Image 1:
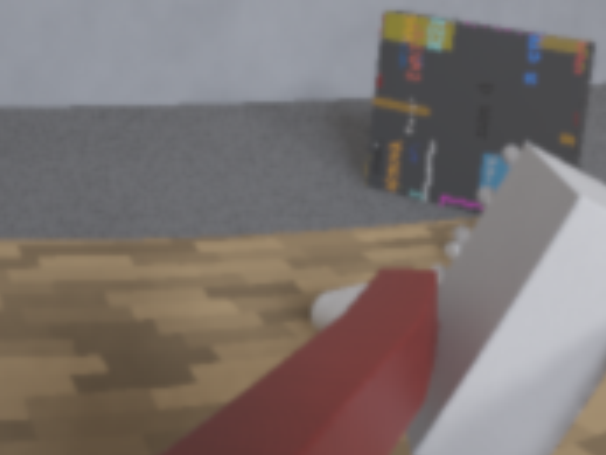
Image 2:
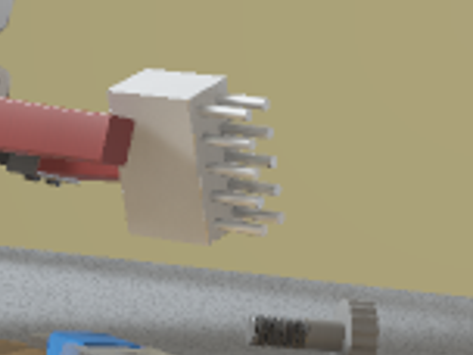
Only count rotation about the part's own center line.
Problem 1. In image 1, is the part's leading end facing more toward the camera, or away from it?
Away
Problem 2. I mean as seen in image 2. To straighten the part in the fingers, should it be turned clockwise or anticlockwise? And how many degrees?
Clockwise, 31 deg
